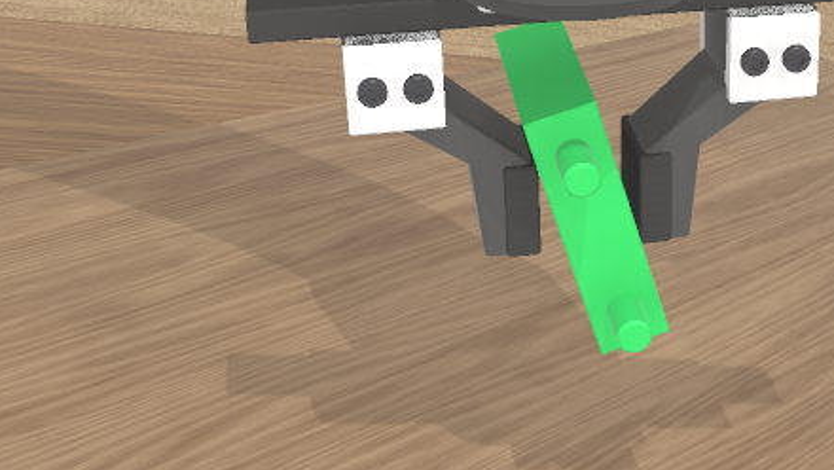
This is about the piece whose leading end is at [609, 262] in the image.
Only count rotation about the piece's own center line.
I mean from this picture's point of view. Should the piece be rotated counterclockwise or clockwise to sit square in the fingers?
clockwise
